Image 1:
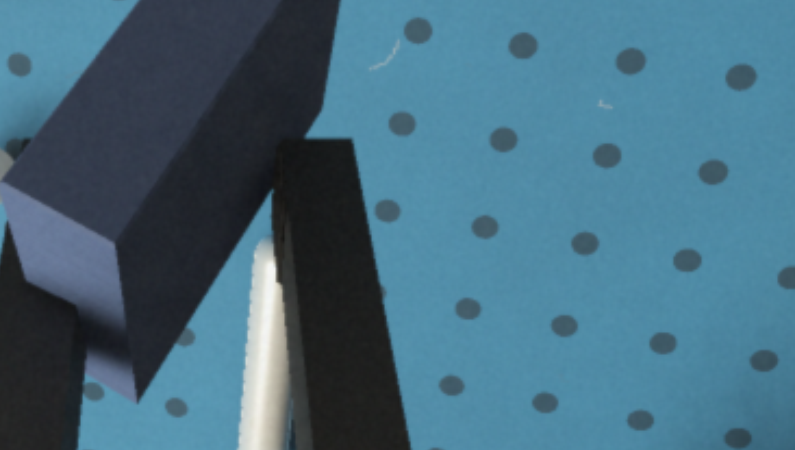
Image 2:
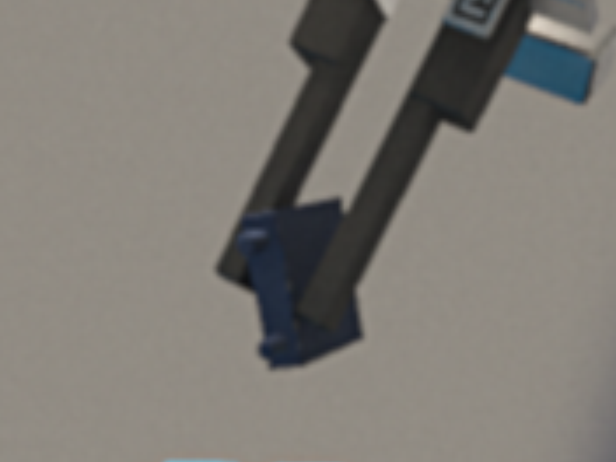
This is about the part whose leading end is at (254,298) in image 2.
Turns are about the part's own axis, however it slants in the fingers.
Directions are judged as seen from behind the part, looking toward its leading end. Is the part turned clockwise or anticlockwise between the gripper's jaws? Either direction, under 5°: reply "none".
Clockwise
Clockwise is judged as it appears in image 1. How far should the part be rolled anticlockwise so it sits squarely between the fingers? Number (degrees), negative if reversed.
30.6
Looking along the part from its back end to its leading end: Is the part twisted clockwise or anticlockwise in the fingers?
Clockwise
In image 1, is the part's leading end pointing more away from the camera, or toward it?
Away
